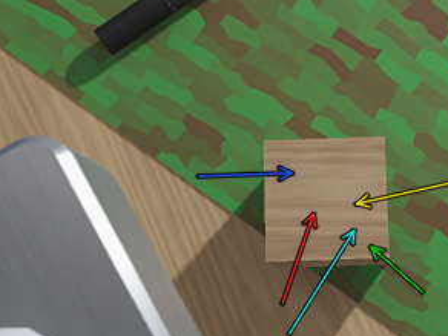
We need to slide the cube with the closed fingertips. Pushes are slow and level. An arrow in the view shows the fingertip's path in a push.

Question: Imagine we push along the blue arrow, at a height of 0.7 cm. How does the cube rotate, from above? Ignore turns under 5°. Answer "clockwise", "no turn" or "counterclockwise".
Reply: clockwise
